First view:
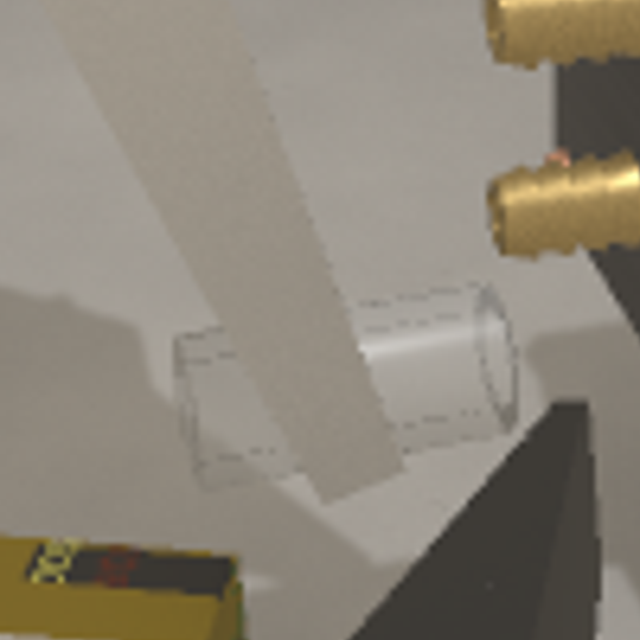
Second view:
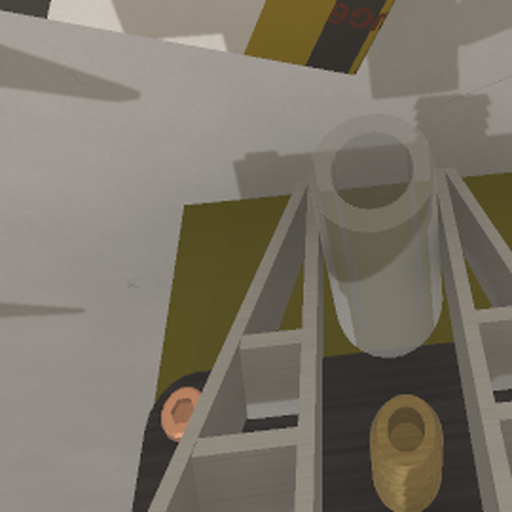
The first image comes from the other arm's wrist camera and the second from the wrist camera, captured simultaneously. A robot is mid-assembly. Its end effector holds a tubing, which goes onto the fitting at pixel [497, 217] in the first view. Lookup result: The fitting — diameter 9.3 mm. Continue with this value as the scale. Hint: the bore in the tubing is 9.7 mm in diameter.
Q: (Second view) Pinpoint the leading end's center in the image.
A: (389, 297)
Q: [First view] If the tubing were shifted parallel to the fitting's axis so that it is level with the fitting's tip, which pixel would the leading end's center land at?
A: (501, 357)
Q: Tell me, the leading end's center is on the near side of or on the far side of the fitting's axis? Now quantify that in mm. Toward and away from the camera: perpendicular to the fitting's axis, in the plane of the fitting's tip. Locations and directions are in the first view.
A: far side, 7.0 mm
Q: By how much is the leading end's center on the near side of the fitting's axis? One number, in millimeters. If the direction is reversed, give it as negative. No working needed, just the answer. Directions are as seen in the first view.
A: -7.0
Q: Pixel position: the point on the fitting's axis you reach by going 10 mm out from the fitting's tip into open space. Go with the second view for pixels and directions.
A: (405, 394)
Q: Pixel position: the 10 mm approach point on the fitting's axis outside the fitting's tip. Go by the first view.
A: (393, 231)
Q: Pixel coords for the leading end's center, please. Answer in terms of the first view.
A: (497, 357)
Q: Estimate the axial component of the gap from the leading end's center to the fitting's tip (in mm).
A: 0.5 mm
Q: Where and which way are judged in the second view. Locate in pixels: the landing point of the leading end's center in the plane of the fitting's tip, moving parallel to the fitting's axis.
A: (389, 299)
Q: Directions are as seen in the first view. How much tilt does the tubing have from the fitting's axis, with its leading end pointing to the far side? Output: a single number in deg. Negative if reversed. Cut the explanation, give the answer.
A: 2.0
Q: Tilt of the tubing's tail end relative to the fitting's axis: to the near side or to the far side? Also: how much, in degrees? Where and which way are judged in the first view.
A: near side, 2.0 deg
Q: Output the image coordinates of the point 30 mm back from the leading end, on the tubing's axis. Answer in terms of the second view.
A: (372, 172)
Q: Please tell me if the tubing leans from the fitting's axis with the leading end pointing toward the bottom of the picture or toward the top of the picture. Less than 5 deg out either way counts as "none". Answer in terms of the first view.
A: none
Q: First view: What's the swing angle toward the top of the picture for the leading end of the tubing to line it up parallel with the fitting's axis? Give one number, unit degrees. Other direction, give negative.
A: -1.4
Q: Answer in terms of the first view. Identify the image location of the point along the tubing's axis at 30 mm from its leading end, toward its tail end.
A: (195, 412)
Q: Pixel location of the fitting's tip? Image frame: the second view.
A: (406, 429)
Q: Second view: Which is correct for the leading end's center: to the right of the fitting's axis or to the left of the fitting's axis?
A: left
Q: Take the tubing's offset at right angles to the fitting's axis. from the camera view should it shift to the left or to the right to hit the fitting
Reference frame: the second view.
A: to the right
